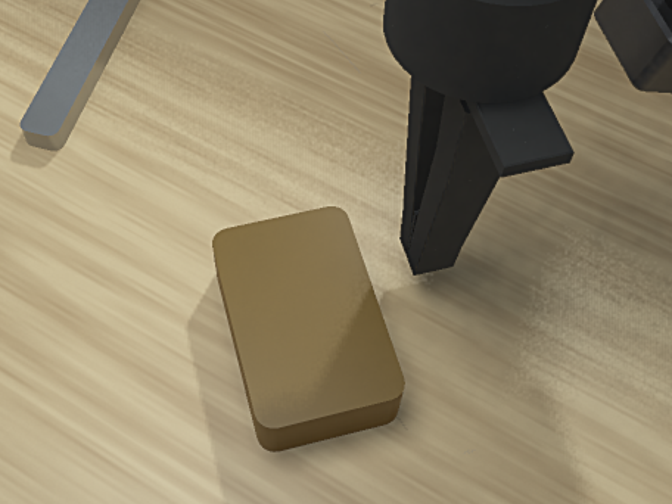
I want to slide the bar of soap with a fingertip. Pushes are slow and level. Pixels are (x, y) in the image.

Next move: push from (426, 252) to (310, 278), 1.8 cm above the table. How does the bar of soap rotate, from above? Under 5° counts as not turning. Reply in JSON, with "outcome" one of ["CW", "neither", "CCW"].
{"outcome": "CCW"}
